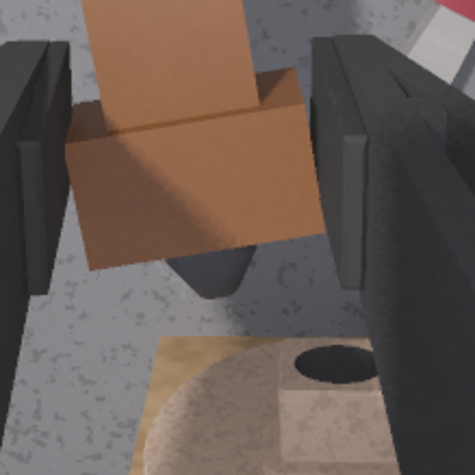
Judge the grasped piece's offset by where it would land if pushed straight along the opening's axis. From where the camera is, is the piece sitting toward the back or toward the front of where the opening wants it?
front

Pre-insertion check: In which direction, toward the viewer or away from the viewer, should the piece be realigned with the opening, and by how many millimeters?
Away from the viewer, 4.6 mm

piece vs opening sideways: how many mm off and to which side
12.4 mm, left

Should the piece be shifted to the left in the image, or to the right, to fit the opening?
It should be shifted to the right.

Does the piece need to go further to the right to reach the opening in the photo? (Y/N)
Y

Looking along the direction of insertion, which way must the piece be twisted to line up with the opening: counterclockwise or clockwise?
clockwise

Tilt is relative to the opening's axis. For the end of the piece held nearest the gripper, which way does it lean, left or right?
left

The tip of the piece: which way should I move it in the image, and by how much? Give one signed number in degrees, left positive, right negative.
7°
